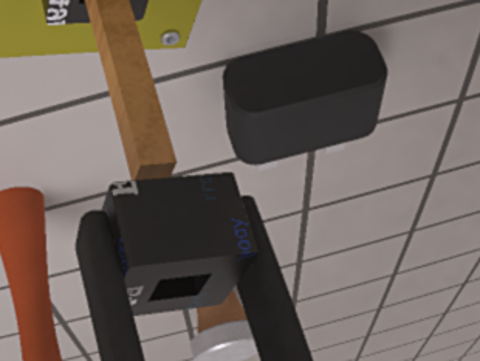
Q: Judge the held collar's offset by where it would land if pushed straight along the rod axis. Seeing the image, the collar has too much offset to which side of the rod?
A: The left
